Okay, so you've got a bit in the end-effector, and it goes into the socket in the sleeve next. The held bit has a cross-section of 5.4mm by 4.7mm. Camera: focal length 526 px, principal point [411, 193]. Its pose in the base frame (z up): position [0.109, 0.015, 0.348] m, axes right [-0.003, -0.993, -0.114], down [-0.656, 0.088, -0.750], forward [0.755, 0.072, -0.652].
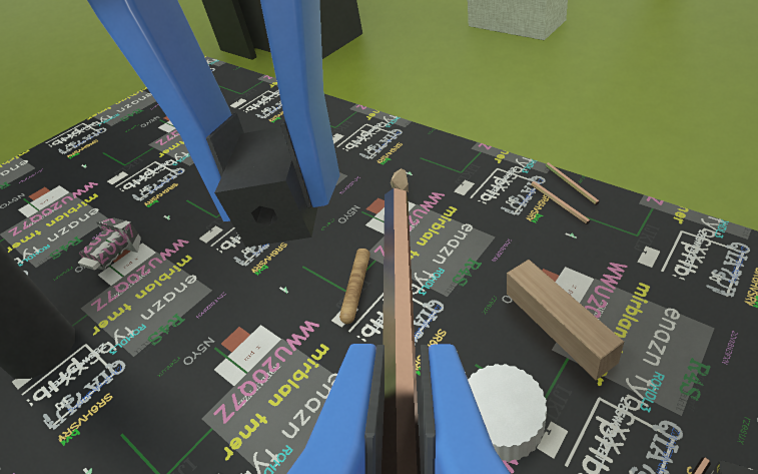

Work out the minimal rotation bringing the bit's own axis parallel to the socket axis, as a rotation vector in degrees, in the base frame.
[0, -1, -2]
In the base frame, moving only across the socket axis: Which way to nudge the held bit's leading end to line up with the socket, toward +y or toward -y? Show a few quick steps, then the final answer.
Move to the right ≈ -28.0 mm, along [-0.01, -0.94, -0.34]
Move away from the viewer ≈ 15.1 mm, along [-0.02, 0.34, -0.94]
y: -28.0 × -0.94 + 15.1 × 0.34 = 31.5 mm
Answer: +y
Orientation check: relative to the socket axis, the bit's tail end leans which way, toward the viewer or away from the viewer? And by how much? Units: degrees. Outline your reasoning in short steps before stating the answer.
Tip at [396, 196]
50 mm back along its center line: [400, 414]
If it were straight, that would be at [388, 418]
The difference has a component of 5.4 px toward the viewer
At about 3.68 px/mm, that's 5.4 / 3.68 = 1.5 mm
Its tail end leans asin(1.5 / 50) = 2° that way, so its tip points away from the viewer
Answer: 2° toward
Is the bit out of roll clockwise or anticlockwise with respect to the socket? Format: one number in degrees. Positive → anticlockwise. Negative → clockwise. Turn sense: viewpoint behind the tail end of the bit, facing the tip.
-1
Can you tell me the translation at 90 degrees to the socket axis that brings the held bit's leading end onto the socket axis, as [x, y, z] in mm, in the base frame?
[-0.1, 31.5, -4.6]
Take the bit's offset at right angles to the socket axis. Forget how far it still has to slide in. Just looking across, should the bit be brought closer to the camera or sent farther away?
farther away
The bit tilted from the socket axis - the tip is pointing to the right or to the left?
left
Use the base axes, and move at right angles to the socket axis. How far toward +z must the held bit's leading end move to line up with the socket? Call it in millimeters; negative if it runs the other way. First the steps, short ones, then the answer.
Move to the right ≈ -28.0 mm, along [-0.01, -0.94, -0.34]
Move away from the viewer ≈ 15.1 mm, along [-0.02, 0.34, -0.94]
z: -28.0 × -0.34 + 15.1 × -0.94 = -4.7 mm
Answer: -4.7
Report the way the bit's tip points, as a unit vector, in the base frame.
[1.00, 0.04, -0.04]
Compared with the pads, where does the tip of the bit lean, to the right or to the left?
left
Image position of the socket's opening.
[264, 215]
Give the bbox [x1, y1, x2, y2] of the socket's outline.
[251, 206, 277, 225]
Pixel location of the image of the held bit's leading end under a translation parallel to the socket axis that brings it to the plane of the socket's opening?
[396, 188]
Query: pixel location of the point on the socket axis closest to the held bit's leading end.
[262, 224]
